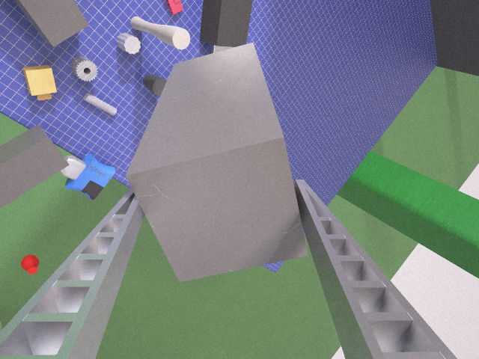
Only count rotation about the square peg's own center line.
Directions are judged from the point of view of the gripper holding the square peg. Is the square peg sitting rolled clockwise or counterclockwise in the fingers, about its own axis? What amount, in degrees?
counterclockwise, 17 degrees
